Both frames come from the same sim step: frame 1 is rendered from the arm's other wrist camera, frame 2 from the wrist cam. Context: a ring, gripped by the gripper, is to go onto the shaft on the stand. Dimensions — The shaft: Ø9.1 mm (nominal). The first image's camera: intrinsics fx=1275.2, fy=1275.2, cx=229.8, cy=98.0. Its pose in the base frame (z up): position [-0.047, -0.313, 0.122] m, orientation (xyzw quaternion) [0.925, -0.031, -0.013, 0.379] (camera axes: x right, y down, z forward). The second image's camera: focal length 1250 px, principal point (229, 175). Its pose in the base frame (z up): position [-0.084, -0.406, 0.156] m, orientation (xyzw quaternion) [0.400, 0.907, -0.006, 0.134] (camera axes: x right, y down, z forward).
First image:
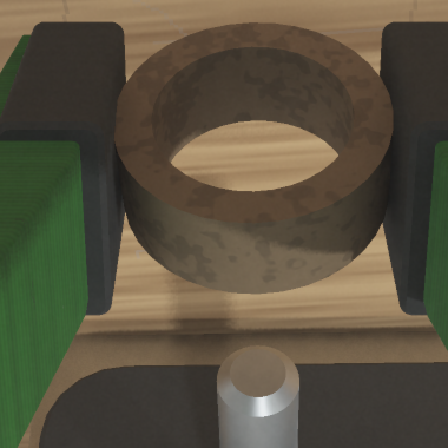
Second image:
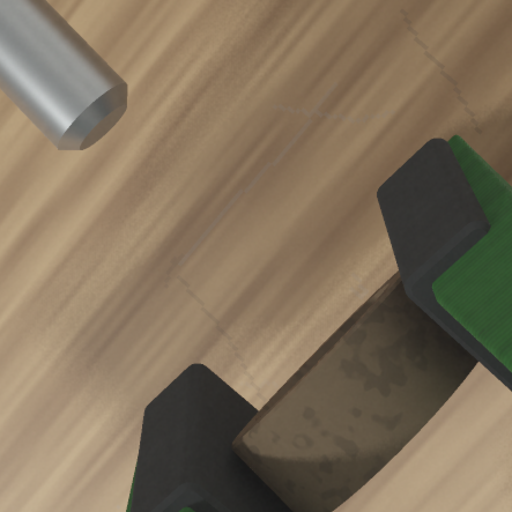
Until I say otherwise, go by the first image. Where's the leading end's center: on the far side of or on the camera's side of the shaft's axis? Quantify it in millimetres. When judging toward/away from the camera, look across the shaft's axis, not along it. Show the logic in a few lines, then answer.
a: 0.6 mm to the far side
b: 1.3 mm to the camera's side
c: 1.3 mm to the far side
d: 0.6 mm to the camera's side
The first image: leading end at (255, 188), shaft at (257, 372)
The second image: leading end at (322, 351), shaft at (103, 127)
Let g be the gap along the axis, d the offset away from the first image's camera, and s the offset to the right in the first image
s ≈ 0.0 mm
In the first image it looks 16.7 mm out along the axis: 0.55 g + 0.84 d = 16.7
In the second image it looks 29.0 mm out along the axis: 0.98 g + 0.19 d + 0.06 s = 29.0
Solving: g = 29.5 mm, d = 0.6 mm
So: a
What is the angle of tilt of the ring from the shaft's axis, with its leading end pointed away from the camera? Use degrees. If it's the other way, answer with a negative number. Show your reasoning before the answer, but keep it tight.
If it were straight, the ring would be seen about 41° from end-on
It's seen about 41° from end-on
Its tail end leans 41 - 41 = 0°
So: 0
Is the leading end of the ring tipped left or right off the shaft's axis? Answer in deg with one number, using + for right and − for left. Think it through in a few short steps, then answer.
Leading end at (255, 188)
10 mm back along its center line: (252, 112)
If it were straight, that would be at (255, 113)
The difference has a component of 2.5 px left
At about 11.47 px/mm, that's 2.5 / 11.47 = 0.2 mm
Its tail end leans asin(0.2 / 10) = 1° that way, so its leading end points right
So: +1
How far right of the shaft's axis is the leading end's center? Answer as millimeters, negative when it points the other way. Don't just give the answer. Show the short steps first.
Leading end at (255, 188), shaft at (257, 372)
Gap along the axis ≈ 29.4 mm
Pushed straight on, it lands at (257, 367)
Its miss has a component of 0.2 px left
Scale that way ≈ 9.2 px/mm
Offset = 0.2 / 9.2 = 0.0 mm
So: 0.0
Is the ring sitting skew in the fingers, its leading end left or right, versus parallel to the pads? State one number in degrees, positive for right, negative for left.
+2
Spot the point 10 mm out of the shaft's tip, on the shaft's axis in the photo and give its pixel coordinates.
(257, 318)
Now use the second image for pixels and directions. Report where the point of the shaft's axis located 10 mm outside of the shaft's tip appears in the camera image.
(175, 202)
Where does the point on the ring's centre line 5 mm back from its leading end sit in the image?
(360, 389)
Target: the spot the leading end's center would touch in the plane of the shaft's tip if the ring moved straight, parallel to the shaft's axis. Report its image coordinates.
(105, 127)
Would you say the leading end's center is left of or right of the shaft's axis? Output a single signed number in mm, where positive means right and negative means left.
+0.2
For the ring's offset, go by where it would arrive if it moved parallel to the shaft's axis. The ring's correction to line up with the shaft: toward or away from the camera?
Toward
